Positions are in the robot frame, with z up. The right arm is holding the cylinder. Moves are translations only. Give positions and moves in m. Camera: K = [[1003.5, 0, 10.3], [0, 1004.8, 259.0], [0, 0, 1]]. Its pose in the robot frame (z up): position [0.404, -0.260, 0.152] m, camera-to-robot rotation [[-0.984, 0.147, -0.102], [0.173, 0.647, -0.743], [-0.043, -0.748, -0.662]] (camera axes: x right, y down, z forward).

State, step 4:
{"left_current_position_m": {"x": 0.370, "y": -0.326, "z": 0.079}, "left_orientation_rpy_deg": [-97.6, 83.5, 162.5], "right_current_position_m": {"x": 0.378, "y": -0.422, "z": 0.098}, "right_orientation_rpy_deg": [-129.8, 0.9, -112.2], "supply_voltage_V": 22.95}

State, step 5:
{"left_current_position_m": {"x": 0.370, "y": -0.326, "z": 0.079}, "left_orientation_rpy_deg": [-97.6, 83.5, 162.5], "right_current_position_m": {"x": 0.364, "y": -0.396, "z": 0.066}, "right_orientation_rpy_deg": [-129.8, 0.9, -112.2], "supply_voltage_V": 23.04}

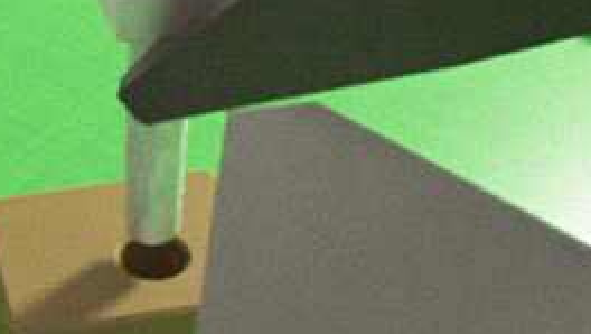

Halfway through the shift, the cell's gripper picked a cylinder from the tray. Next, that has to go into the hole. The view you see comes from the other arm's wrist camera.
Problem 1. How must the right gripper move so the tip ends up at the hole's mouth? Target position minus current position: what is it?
{"x": -0.001, "y": 0.001, "z": -0.007}
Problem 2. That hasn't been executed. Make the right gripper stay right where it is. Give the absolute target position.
{"x": 0.364, "y": -0.396, "z": 0.066}
